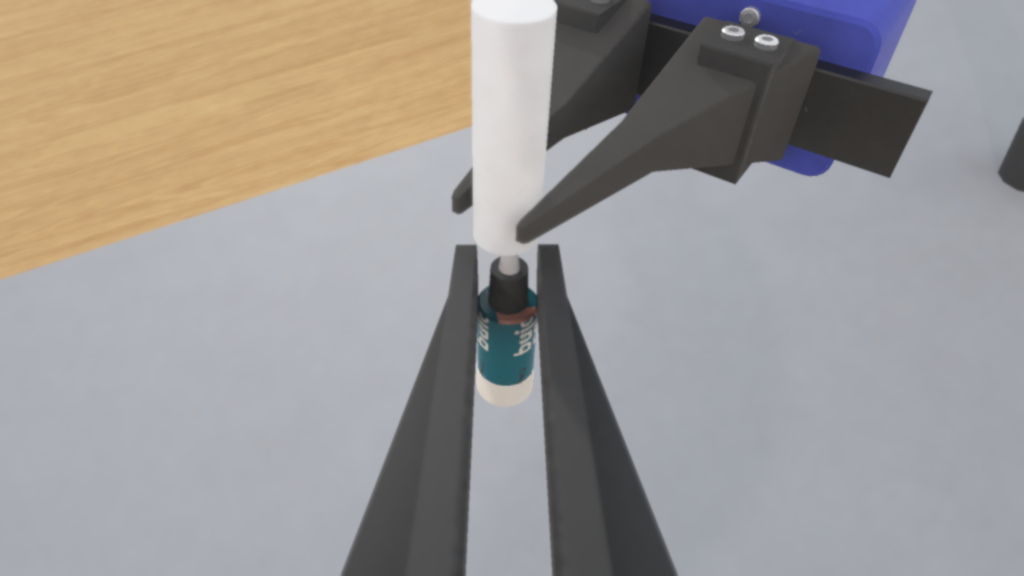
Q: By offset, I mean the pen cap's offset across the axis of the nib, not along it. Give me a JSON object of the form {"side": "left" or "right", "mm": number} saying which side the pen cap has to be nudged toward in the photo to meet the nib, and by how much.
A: {"side": "right", "mm": 0.9}
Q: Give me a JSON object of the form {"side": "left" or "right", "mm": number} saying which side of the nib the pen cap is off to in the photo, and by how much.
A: {"side": "left", "mm": 0.9}
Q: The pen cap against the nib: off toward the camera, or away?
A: toward the camera
